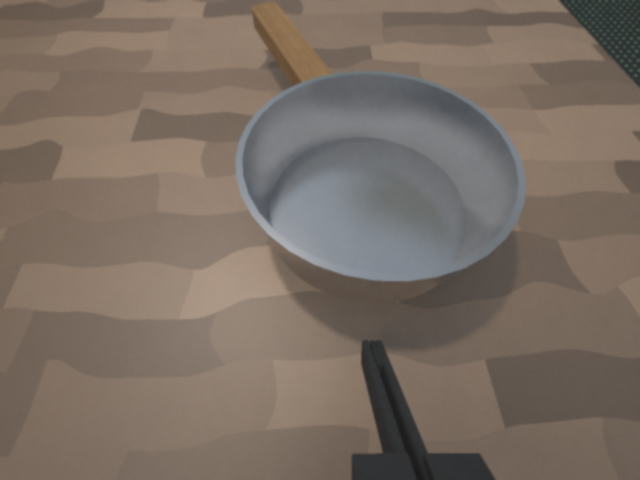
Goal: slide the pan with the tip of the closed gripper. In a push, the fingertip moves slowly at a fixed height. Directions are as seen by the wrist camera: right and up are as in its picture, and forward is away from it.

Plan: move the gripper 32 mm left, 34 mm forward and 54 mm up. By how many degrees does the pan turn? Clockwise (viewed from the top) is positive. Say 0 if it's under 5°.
20
